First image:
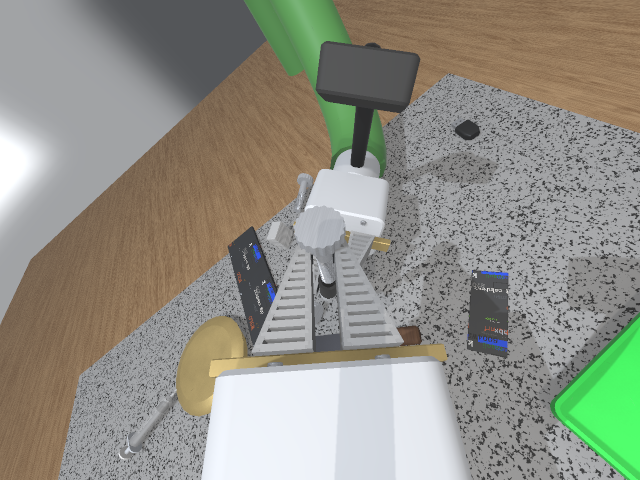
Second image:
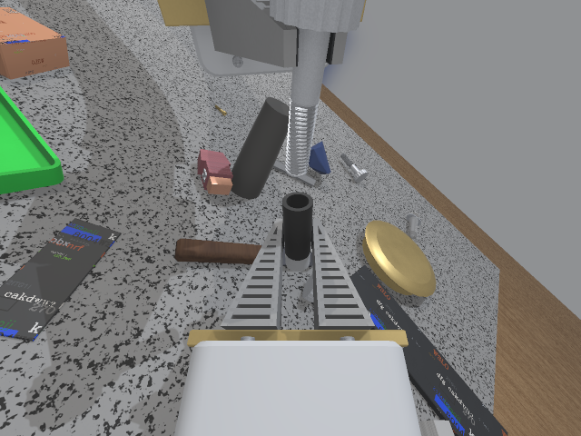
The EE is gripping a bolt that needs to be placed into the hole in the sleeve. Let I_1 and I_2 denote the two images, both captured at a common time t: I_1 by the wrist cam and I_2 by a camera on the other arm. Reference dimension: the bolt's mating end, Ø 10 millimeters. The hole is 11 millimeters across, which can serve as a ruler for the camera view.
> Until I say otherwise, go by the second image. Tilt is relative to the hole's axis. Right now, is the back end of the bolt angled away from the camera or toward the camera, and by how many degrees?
Toward the camera, 8 degrees
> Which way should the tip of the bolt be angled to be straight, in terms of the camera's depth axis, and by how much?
Toward the camera, 8°
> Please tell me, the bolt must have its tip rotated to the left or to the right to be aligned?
To the right.
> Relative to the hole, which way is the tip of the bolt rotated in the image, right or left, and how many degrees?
Left, 6 degrees
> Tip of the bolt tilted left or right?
Left
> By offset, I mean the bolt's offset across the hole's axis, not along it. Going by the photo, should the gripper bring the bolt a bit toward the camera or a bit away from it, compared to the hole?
A bit toward the camera, 1.8 mm.
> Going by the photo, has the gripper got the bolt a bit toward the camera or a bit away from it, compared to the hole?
A bit away from the camera, 1.8 mm.
